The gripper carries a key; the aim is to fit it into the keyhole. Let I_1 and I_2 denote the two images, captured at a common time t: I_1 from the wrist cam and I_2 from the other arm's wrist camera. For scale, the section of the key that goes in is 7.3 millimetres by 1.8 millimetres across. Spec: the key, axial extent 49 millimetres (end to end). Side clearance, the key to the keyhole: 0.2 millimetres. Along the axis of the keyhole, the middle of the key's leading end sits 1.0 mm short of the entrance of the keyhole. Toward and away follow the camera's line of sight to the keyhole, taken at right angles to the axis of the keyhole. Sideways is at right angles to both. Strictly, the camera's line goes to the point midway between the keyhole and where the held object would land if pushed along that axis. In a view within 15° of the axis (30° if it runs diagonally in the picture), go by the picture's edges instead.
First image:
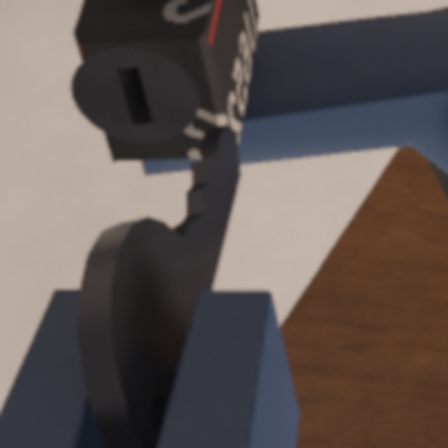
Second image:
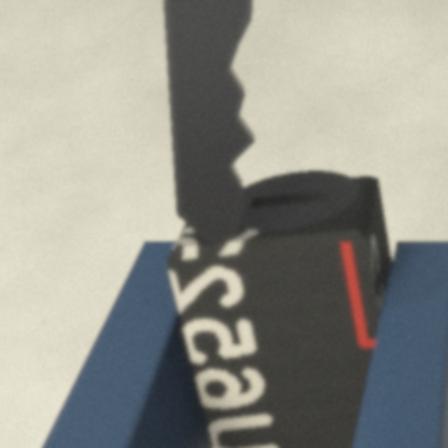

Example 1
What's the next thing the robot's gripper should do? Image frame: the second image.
Swing the key's tail end 9° left, pivoting on its tip. Roll it 13° clockwise, as seen from its tail end. Shift the key 6.9 mm right and 7.3 mm away from the camera. Then guide it straight in.
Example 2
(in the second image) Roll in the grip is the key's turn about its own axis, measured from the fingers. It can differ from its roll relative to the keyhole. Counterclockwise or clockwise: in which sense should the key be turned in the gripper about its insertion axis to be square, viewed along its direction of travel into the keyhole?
Clockwise
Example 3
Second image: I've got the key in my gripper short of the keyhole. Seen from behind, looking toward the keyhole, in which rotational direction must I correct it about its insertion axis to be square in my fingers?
Clockwise
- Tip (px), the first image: [225, 133]
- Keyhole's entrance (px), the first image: [135, 96]
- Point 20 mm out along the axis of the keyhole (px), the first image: [100, 231]
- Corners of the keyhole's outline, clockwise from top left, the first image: [116, 67], [138, 67], [153, 123], [132, 123]
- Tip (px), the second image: [220, 237]
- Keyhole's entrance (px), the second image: [291, 199]
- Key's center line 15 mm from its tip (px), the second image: [214, 83]
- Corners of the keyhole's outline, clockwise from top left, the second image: [253, 198], [333, 190], [330, 200], [249, 208]
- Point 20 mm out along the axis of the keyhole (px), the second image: [253, 4]
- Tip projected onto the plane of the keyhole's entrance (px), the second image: [223, 246]
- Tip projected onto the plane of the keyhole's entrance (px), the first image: [226, 127]
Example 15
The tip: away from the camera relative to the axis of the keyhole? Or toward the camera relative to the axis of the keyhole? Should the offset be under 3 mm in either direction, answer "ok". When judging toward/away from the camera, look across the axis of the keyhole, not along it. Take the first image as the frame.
ok
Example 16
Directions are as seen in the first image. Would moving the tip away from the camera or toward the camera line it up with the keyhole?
Toward
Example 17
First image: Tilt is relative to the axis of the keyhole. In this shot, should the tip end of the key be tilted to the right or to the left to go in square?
It should be tilted to the left.
